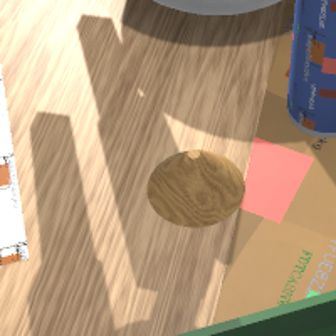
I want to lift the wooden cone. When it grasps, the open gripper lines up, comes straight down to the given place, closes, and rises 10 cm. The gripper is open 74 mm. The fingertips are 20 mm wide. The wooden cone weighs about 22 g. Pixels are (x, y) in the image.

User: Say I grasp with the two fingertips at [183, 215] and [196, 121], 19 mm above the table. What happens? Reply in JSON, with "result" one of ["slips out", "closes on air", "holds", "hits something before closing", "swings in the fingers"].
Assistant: {"result": "slips out"}
